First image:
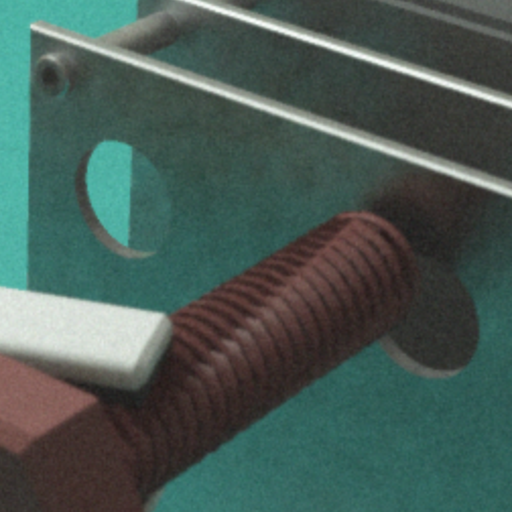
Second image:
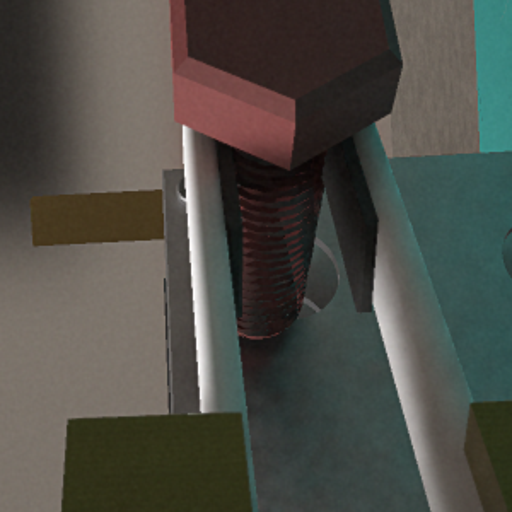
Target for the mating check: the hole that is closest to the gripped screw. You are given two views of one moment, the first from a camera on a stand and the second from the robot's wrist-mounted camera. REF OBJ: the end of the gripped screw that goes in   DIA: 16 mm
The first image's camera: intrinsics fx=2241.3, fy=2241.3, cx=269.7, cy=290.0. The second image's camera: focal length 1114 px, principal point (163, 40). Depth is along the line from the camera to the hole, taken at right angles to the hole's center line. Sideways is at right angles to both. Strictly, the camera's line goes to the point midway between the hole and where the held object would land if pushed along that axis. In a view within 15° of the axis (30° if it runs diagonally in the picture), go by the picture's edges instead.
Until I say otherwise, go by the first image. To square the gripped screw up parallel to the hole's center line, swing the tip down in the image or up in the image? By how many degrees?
0 degrees
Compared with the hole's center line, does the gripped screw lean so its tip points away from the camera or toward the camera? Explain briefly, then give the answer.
If it were straight, the gripped screw would be seen about 40° from end-on
It's seen about 42° from end-on
Its tail end leans 42 - 40 = 2° away from the camera, so its tip points toward the camera
Answer: toward
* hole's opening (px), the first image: (421, 315)
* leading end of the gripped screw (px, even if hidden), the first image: (370, 268)
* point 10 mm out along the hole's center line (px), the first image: (377, 345)
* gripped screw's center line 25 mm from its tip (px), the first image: (248, 346)
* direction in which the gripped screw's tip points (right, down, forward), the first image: [0.60, -0.37, 0.71]
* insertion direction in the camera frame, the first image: [0.58, -0.35, 0.73]
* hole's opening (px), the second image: (288, 272)
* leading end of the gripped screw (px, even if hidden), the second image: (254, 294)
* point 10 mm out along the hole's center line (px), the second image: (291, 242)
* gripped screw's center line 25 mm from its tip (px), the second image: (262, 216)
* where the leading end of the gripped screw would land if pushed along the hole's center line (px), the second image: (254, 305)
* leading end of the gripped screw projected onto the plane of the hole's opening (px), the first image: (388, 257)
